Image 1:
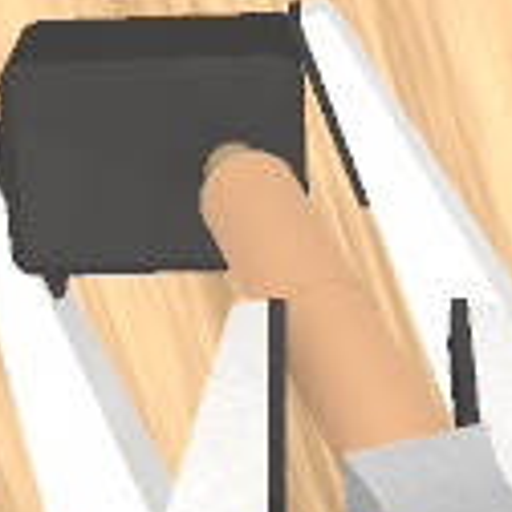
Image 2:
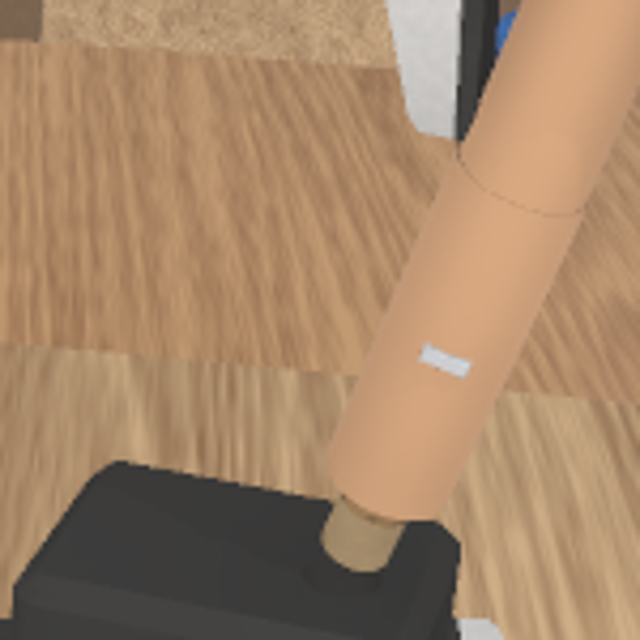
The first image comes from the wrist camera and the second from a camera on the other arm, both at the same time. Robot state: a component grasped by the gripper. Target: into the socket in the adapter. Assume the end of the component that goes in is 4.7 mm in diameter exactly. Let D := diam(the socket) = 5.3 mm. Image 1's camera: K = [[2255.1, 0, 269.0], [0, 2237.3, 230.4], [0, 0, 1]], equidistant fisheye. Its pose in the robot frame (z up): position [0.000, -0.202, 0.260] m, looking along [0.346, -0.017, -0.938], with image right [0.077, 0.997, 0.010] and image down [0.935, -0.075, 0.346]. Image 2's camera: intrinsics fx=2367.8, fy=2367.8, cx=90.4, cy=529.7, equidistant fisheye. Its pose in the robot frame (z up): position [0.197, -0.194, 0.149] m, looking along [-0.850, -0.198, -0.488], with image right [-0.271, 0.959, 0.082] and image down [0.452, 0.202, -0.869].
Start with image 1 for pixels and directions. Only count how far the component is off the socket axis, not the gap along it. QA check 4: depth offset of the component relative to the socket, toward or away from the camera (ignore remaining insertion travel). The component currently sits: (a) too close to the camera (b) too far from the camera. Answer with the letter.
a

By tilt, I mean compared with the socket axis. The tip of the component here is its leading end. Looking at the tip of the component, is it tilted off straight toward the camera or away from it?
Toward

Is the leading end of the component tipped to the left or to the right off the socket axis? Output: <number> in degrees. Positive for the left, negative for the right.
+17

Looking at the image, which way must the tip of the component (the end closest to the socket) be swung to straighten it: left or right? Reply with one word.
right
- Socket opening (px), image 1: (230, 185)
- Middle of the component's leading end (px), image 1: (231, 166)
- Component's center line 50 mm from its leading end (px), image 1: (405, 468)
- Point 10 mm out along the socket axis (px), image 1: (225, 225)
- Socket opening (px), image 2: (342, 576)
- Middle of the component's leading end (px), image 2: (354, 548)
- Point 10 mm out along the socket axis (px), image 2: (358, 438)
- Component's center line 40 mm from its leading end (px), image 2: (588, 27)
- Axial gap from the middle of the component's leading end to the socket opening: 0.0010 m
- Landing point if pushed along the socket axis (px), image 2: (352, 561)
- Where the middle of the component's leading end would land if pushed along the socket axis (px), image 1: (231, 162)
